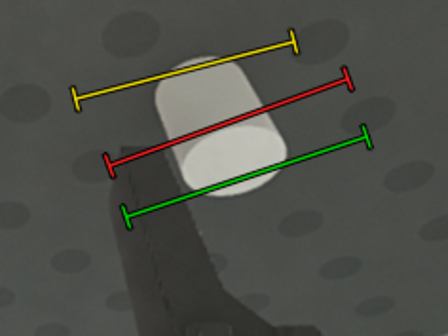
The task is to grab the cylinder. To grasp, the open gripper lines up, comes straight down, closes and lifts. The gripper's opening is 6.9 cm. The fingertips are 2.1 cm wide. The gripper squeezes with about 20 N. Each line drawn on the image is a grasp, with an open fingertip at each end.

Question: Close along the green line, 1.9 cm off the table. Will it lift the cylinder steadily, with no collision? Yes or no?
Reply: No
